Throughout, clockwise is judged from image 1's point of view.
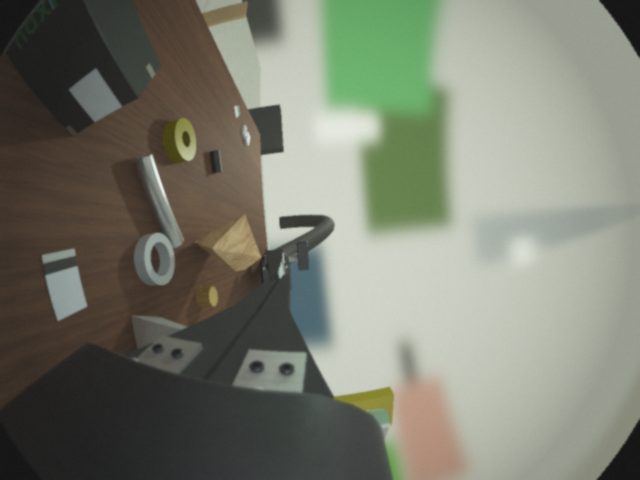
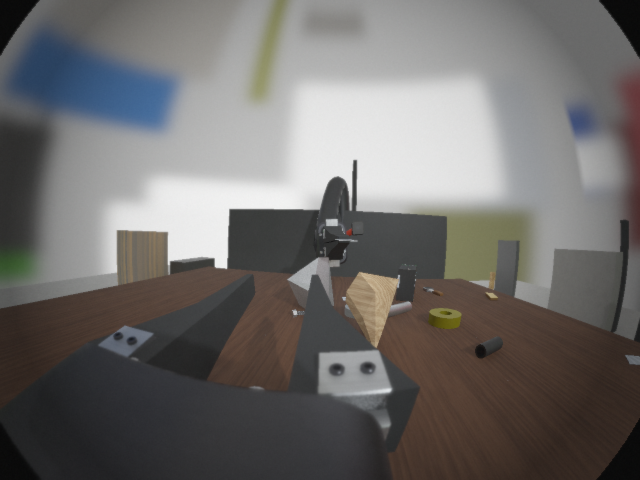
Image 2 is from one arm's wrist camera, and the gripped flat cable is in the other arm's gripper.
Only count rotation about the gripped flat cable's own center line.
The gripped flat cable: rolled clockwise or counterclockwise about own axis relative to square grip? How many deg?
Counterclockwise, 4°
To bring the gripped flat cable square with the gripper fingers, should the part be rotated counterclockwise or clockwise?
Clockwise
